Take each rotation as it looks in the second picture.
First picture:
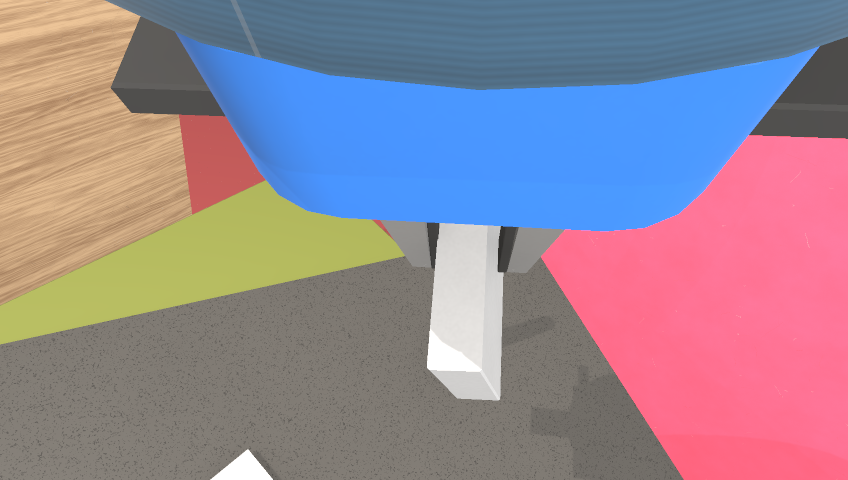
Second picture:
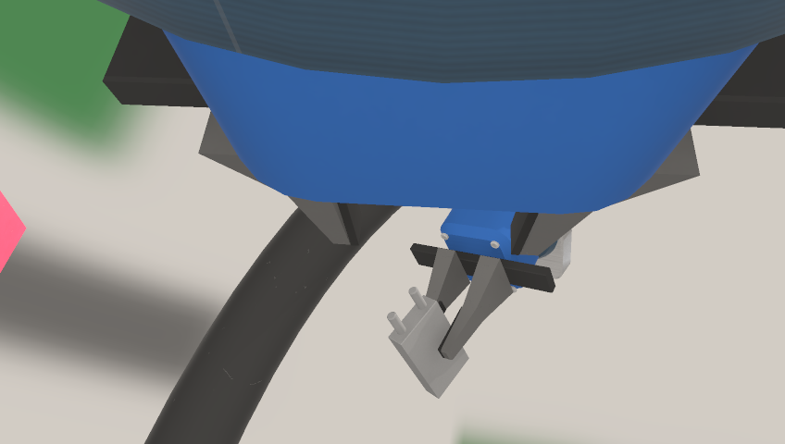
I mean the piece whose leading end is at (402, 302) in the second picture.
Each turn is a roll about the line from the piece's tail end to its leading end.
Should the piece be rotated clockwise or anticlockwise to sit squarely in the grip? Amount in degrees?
anticlockwise, 10 deg
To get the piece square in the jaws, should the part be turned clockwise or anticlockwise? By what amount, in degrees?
anticlockwise, 10 deg
